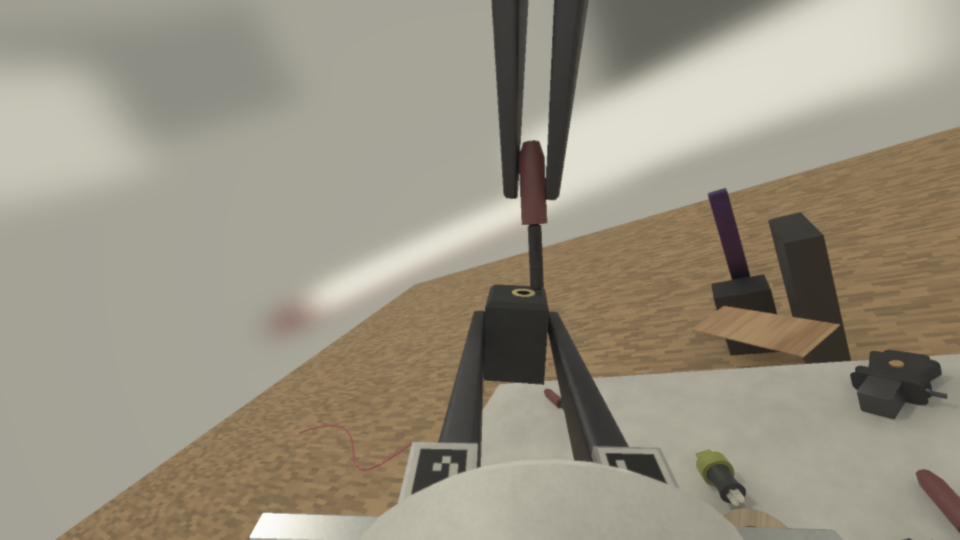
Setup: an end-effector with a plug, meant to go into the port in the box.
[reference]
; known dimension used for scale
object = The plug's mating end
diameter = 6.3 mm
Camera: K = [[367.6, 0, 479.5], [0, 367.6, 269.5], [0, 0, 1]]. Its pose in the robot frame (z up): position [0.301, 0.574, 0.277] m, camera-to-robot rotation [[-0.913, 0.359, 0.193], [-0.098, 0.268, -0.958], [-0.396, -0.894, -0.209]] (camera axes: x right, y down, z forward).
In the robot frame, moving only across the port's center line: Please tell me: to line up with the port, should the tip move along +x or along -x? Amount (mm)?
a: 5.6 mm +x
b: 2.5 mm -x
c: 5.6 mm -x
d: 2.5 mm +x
a
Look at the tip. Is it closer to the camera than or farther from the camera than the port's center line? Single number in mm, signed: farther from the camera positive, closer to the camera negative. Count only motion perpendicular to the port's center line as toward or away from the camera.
-0.7
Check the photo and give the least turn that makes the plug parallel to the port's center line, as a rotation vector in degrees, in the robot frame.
[-9, -5, -4]
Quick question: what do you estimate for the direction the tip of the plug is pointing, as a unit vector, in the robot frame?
[0.32, 0.18, -0.93]
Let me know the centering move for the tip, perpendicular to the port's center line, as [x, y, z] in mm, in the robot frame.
[5.6, -1.0, 2.5]
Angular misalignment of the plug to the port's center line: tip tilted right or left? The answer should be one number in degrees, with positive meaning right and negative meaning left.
5
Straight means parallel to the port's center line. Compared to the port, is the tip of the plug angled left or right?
Right.
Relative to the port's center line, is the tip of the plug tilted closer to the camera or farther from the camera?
closer
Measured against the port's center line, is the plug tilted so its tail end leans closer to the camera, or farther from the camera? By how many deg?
farther, 10°
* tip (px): [537, 289]
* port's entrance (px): [523, 292]
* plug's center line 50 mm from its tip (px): [532, 179]
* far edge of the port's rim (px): [523, 290]
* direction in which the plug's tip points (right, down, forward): [0.05, 0.99, 0.09]
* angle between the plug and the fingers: 11°
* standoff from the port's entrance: 2.2 mm
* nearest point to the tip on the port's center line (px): [523, 288]
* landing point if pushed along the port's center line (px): [536, 294]
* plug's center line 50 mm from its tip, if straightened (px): [543, 177]
